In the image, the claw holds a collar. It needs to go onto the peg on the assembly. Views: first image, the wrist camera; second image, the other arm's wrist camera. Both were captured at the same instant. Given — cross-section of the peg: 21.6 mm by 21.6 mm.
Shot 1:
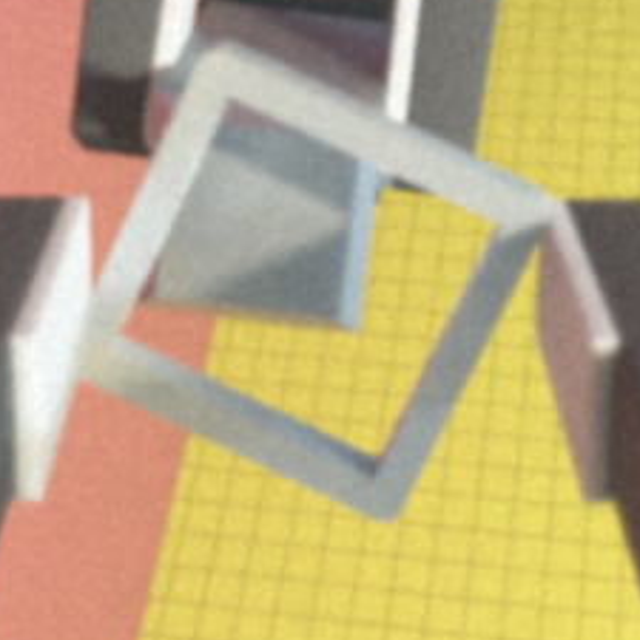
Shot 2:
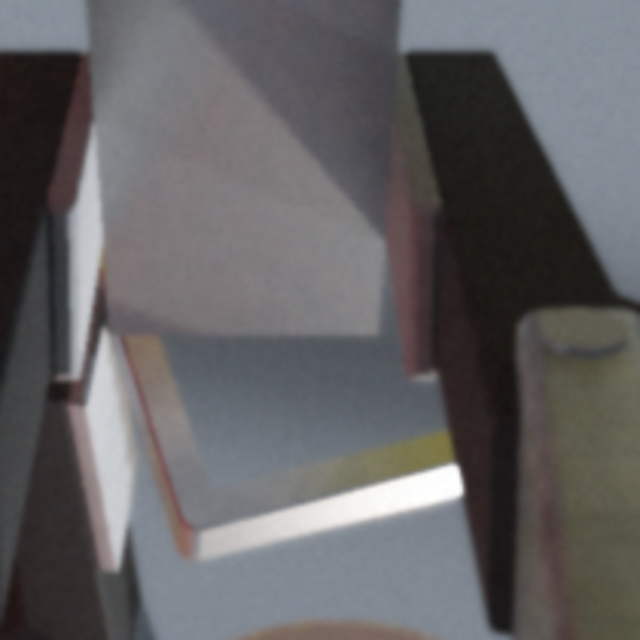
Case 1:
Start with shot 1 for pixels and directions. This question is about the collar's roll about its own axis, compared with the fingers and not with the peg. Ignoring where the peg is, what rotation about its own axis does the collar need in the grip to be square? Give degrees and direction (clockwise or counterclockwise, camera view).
24° counterclockwise
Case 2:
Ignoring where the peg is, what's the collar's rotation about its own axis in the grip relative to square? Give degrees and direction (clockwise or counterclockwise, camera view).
24° clockwise
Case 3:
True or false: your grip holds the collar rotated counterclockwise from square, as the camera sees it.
False
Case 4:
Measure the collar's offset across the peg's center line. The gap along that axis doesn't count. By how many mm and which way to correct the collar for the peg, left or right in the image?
5.4 mm left
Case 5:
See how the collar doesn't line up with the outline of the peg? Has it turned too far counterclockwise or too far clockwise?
clockwise
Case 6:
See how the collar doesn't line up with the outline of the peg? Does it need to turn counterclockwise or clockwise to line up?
counterclockwise
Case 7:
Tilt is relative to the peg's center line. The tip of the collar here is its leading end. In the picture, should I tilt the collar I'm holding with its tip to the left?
Yes
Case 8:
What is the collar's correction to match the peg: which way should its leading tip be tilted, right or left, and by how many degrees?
Left, 4 degrees
